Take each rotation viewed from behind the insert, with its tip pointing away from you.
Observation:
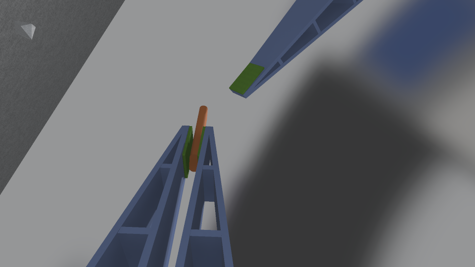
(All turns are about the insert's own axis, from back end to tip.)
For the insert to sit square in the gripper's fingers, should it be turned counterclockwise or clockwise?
Counterclockwise
